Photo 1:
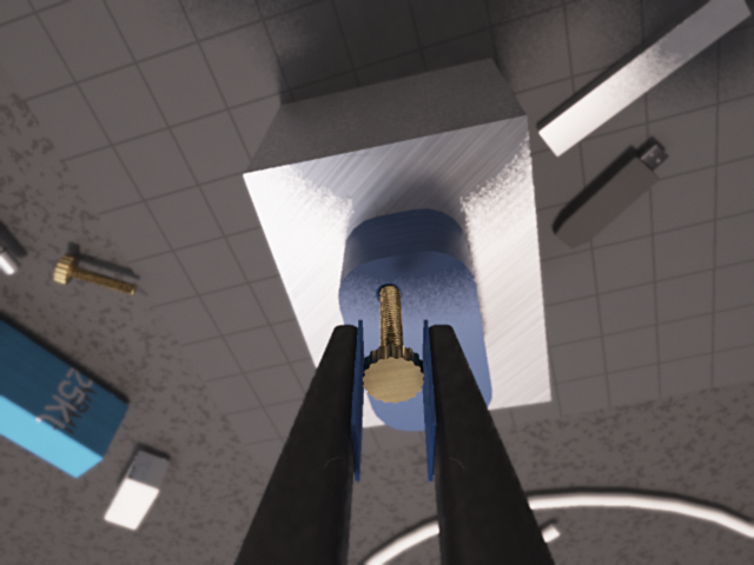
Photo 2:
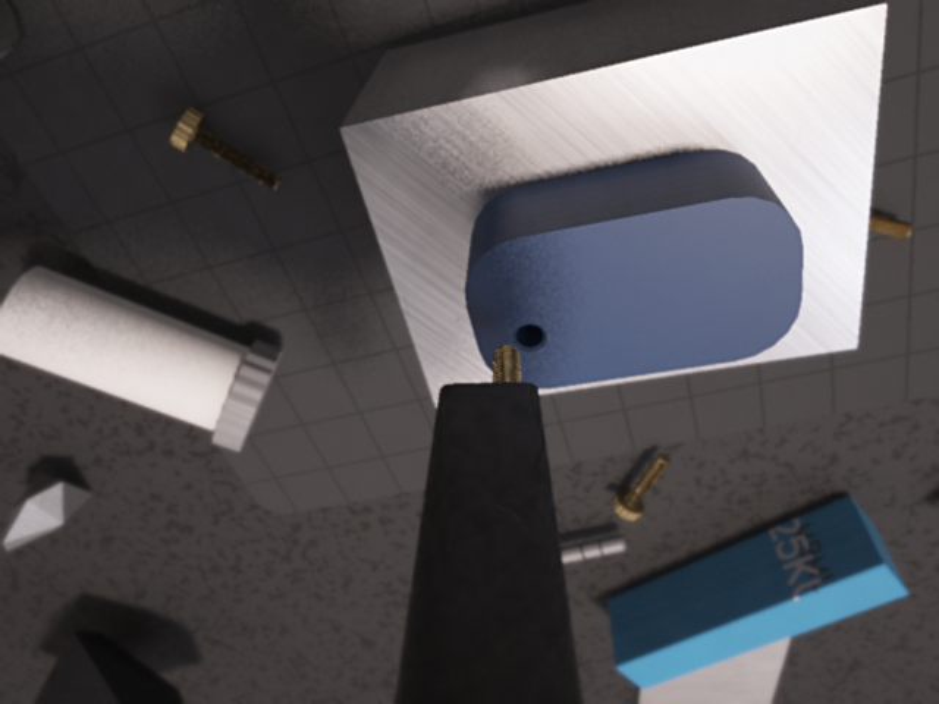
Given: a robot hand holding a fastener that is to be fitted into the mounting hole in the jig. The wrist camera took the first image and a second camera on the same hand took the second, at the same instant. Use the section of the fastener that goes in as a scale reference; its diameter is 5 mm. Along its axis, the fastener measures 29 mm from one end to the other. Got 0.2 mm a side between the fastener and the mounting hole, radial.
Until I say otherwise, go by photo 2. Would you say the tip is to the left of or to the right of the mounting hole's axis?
Left
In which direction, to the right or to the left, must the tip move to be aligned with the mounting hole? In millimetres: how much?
4 mm right
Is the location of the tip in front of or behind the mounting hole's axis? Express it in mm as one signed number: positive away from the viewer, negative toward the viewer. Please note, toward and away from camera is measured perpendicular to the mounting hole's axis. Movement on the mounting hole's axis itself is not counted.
0
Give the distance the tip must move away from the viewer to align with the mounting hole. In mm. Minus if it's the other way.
0
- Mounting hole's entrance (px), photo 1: (388, 294)
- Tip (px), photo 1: (390, 294)
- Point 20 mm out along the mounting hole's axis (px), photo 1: (388, 346)
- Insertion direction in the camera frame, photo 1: [0.02, -0.56, 0.83]
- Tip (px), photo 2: (506, 355)
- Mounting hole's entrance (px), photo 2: (529, 337)
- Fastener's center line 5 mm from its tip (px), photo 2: (506, 371)
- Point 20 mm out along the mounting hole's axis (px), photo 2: (531, 405)
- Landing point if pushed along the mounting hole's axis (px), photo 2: (507, 336)
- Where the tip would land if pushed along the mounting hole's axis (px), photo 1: (390, 279)
